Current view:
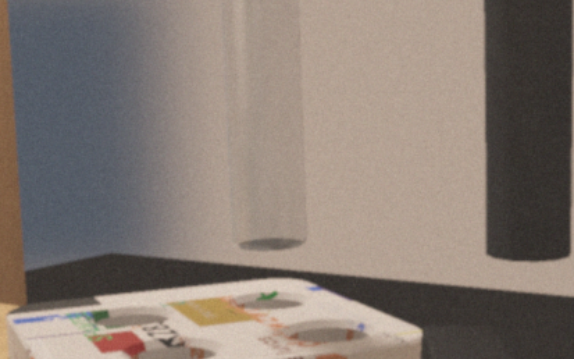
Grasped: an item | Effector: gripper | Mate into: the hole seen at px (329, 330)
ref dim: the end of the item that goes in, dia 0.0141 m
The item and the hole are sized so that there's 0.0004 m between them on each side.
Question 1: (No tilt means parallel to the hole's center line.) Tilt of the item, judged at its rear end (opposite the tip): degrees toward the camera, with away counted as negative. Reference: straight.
1.9°
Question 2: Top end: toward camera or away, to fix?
away
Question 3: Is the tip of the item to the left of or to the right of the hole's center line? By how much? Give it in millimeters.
left, 10.5 mm
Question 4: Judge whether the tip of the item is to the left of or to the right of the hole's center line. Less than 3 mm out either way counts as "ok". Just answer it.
left
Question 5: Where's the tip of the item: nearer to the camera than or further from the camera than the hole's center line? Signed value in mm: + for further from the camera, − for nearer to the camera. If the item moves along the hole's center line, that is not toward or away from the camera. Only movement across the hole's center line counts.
7.3
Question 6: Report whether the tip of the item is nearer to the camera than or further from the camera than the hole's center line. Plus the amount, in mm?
further, 7.3 mm
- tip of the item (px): (270, 244)
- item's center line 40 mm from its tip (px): (261, 26)
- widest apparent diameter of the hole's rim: 81 px
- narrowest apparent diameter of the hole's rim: 20 px
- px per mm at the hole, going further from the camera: 1.3
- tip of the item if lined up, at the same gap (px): (327, 249)
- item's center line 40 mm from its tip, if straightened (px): (263, 26)
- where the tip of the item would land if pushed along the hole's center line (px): (272, 322)
